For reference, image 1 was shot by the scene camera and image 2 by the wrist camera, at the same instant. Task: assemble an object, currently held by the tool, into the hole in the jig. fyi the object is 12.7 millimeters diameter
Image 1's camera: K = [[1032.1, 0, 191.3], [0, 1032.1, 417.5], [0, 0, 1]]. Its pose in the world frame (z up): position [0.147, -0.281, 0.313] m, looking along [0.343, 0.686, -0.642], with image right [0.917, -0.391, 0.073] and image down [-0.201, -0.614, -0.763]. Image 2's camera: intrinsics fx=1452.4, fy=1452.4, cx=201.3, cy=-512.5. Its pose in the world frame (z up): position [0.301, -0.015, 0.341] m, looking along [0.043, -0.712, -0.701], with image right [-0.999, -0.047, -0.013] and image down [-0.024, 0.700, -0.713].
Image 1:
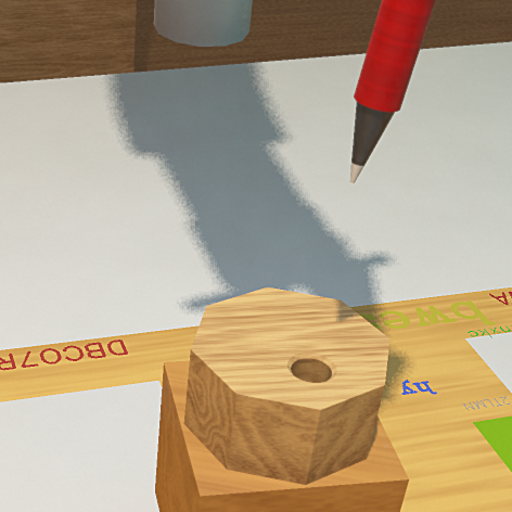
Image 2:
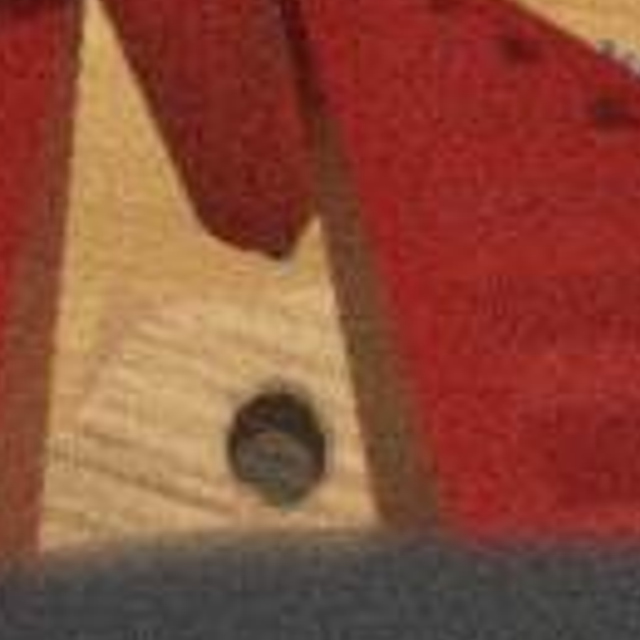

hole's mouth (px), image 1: (312, 367)
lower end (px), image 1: (352, 182)
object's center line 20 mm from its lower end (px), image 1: (374, 111)
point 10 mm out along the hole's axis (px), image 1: (316, 341)
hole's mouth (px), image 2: (276, 445)
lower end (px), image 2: (285, 259)
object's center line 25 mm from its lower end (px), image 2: (252, 164)
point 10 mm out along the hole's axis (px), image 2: (278, 425)
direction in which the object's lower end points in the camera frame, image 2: [0.15, 0.70, 0.70]
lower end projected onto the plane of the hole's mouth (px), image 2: (271, 428)
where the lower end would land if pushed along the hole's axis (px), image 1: (316, 370)

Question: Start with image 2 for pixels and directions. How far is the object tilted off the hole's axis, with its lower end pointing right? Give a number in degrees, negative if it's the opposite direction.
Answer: 8

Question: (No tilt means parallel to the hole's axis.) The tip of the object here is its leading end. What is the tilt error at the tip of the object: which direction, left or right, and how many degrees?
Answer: Right, 8°

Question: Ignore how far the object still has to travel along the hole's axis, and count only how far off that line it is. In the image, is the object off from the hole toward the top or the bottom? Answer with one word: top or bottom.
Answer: top

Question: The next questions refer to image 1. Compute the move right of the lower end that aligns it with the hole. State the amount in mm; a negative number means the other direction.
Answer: -2

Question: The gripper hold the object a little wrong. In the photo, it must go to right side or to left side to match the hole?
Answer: Left side

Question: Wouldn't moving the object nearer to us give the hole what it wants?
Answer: No
